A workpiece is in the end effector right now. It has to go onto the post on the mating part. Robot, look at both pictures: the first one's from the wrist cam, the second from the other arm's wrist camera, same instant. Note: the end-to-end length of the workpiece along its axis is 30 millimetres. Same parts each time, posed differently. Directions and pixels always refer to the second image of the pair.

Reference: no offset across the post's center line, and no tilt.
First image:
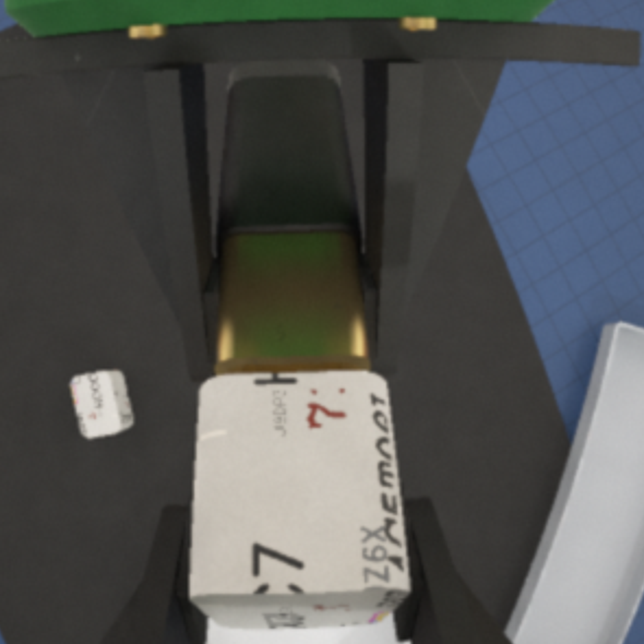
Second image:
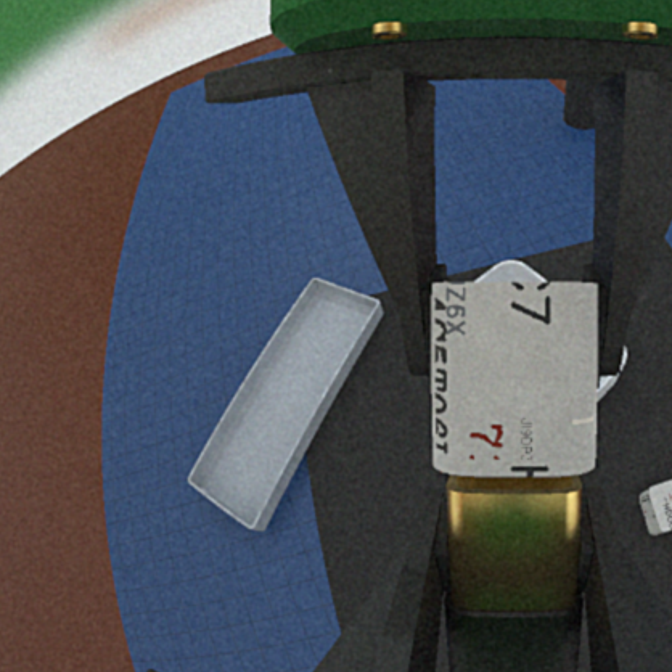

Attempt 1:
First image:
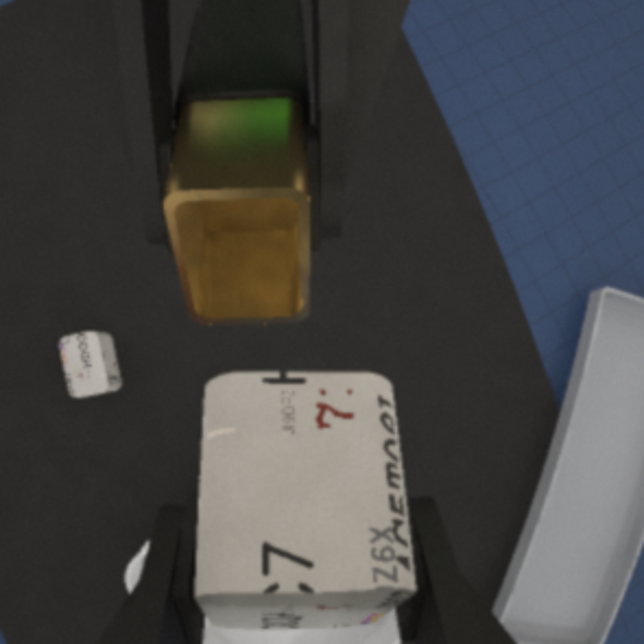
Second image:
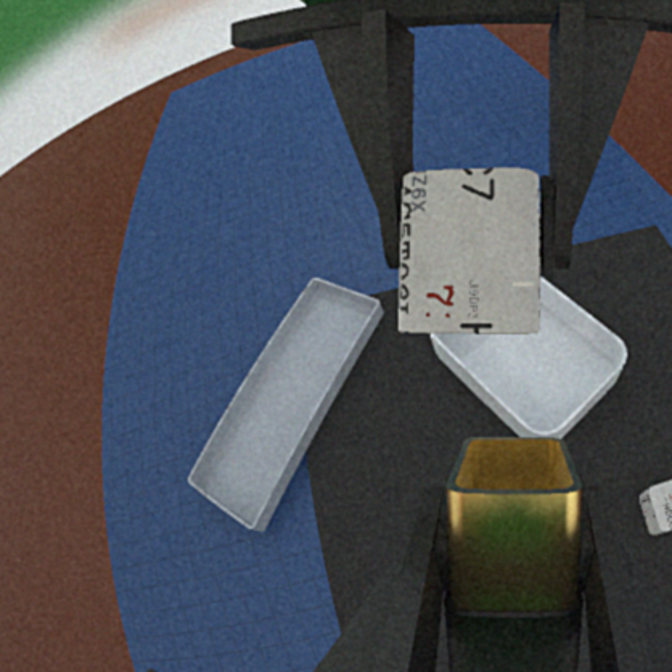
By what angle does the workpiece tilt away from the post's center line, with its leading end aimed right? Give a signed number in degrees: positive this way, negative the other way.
0
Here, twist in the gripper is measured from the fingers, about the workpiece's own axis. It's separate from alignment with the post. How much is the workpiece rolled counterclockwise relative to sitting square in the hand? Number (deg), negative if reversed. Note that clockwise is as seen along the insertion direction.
-4
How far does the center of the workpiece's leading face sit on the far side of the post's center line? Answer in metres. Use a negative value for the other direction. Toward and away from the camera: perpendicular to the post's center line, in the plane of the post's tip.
+0.0127
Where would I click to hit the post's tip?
[514, 460]
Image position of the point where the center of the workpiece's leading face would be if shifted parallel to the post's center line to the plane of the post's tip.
[479, 443]

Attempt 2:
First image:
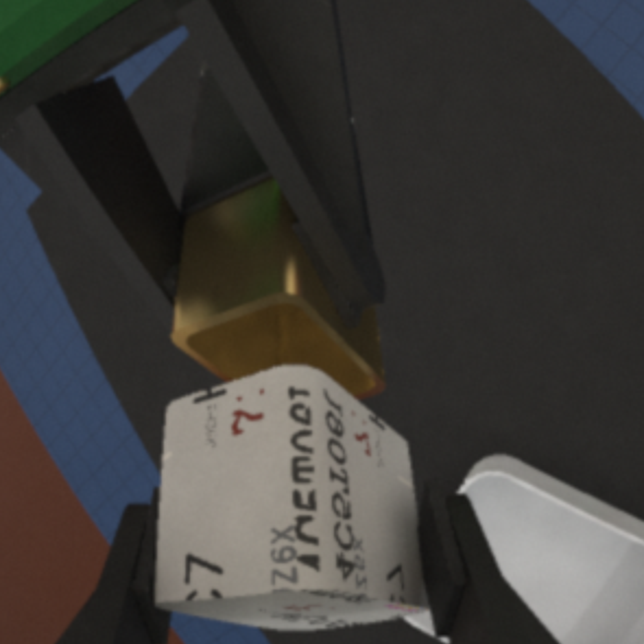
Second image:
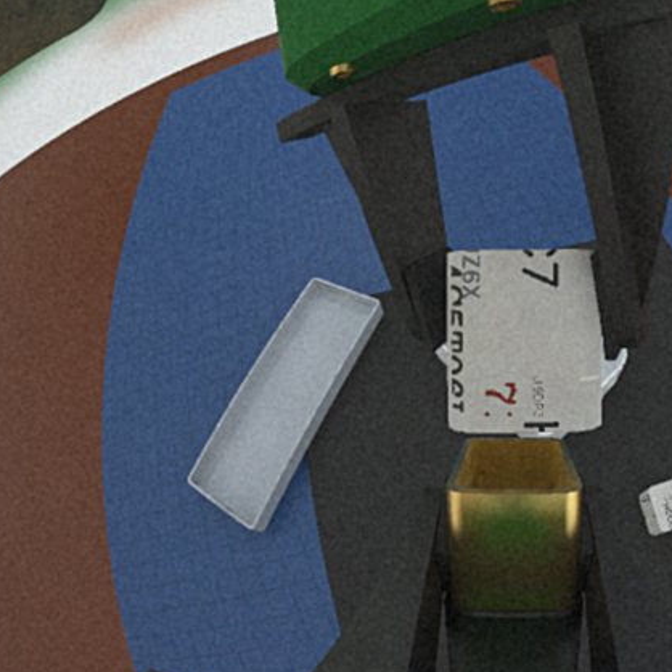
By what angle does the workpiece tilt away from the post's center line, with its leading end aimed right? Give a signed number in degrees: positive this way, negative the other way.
+1
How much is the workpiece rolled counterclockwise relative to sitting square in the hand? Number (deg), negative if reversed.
+30
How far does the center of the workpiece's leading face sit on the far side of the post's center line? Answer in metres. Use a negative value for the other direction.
+0.0055
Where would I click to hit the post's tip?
[514, 460]
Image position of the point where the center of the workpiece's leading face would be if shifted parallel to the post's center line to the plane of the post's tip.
[522, 452]

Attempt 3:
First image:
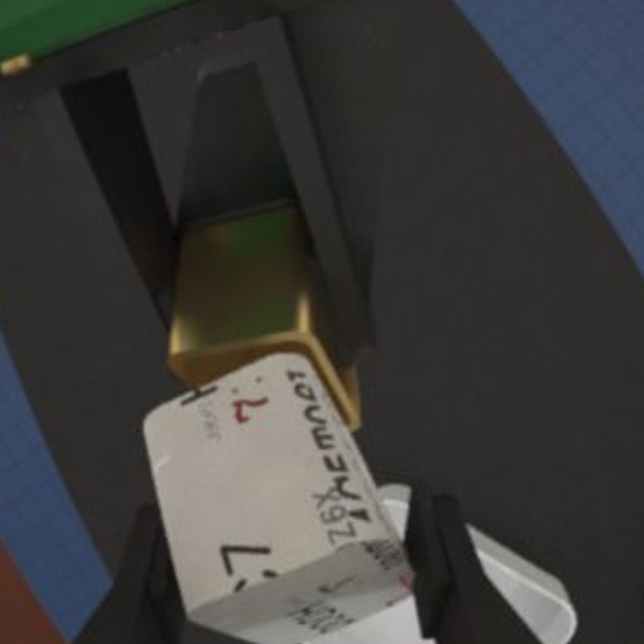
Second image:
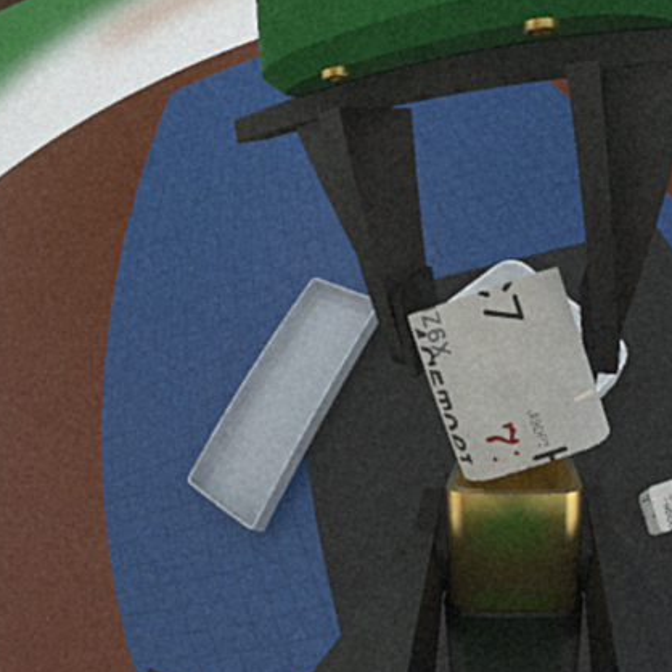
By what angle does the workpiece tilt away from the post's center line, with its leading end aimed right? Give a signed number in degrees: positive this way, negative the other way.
+18
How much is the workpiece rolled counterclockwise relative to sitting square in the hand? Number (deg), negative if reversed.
+18
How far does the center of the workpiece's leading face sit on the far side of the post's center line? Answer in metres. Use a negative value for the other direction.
+0.0049
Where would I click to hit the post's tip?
[514, 460]
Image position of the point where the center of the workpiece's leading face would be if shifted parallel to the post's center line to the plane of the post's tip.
[533, 453]

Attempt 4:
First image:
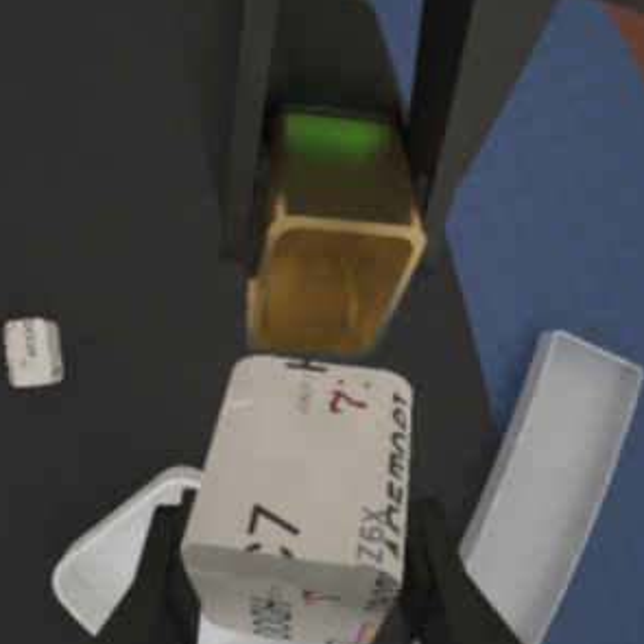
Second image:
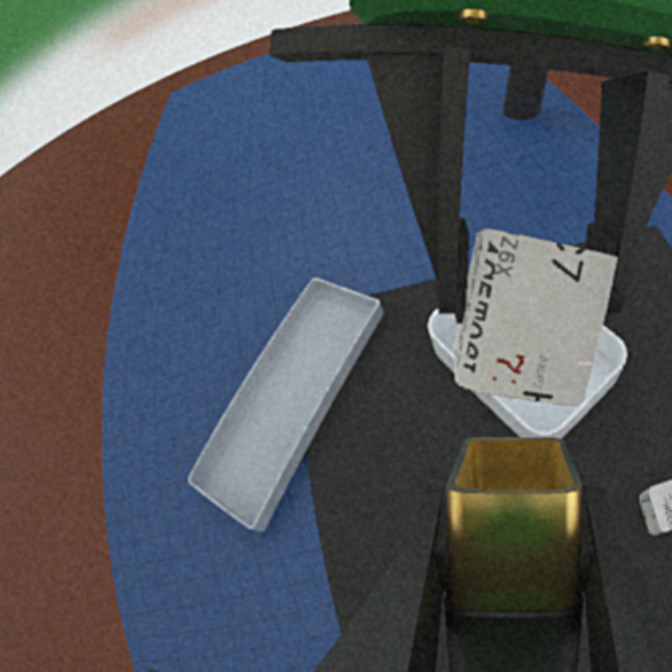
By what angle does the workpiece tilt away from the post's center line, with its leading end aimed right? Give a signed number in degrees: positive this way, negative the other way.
-12
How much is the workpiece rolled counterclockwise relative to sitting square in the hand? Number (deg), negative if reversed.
-2
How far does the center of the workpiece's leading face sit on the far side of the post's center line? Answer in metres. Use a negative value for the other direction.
+0.0175
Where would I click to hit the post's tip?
[514, 460]
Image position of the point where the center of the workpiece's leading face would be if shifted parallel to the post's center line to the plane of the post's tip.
[511, 437]

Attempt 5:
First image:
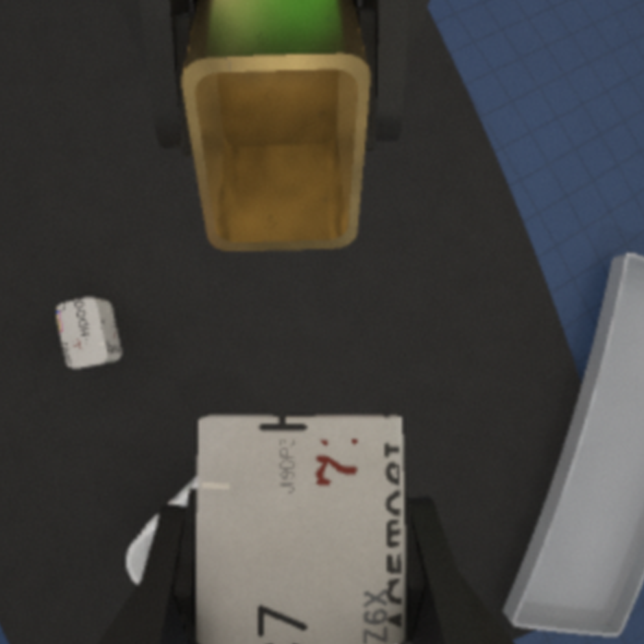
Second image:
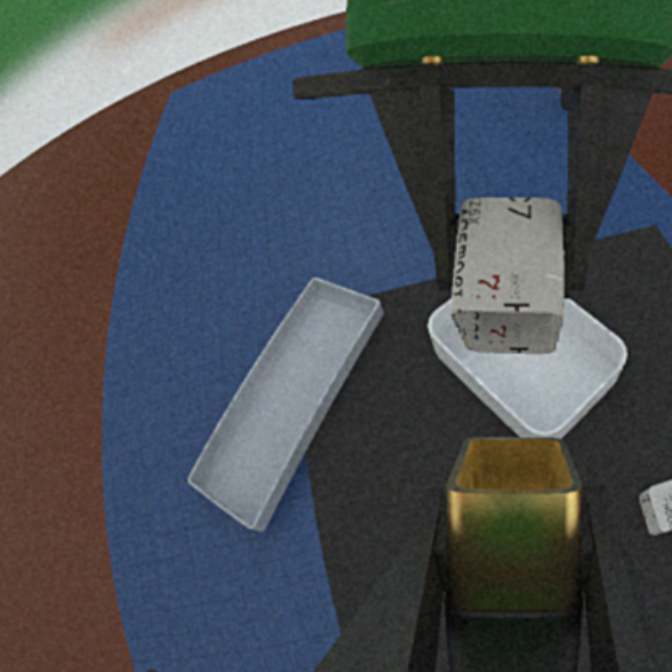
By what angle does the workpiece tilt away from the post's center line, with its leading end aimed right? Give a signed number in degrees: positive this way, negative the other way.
-2
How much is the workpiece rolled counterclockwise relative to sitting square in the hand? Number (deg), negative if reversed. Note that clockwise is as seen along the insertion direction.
-1
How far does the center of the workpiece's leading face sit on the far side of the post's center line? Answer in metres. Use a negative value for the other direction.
+0.0326
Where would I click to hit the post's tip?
[514, 460]
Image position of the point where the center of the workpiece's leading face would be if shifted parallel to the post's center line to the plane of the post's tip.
[508, 423]
